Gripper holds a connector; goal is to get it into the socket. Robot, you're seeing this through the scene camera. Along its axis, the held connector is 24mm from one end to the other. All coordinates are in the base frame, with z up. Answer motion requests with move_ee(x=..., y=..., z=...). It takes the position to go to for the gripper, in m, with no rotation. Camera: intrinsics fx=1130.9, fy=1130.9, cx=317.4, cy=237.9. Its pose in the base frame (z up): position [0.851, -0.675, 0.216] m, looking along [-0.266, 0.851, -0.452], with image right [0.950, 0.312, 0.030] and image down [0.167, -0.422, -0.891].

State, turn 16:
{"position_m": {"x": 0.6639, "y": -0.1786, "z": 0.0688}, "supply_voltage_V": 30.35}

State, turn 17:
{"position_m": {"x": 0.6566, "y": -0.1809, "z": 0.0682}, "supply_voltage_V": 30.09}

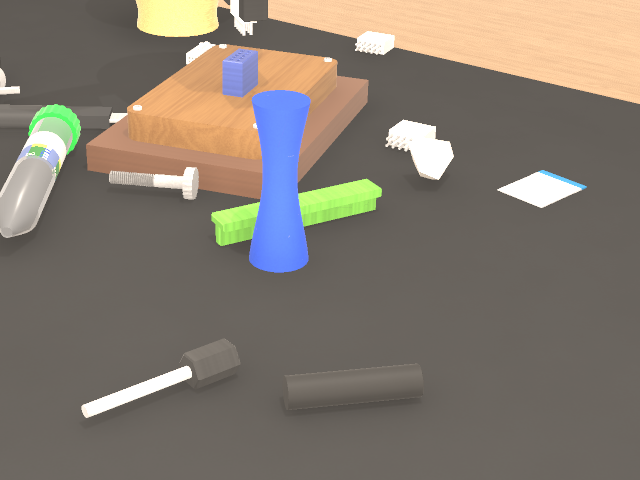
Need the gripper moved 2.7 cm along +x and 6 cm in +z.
move_ee(x=0.6836, y=-0.1809, z=0.1282)
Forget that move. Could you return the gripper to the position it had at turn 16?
move_ee(x=0.6639, y=-0.1786, z=0.0688)
